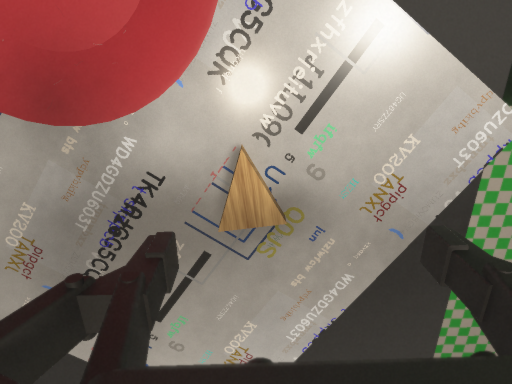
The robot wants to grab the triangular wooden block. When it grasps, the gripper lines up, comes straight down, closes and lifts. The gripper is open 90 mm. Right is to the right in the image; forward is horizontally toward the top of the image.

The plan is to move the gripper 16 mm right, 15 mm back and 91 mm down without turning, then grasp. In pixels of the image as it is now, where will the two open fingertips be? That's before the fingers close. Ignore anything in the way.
(232, 194) and (373, 191)

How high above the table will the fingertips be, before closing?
7 mm

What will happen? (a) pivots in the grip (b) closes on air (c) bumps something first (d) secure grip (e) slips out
c

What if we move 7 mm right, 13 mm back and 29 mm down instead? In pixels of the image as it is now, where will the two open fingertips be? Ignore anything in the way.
(207, 240) and (401, 235)
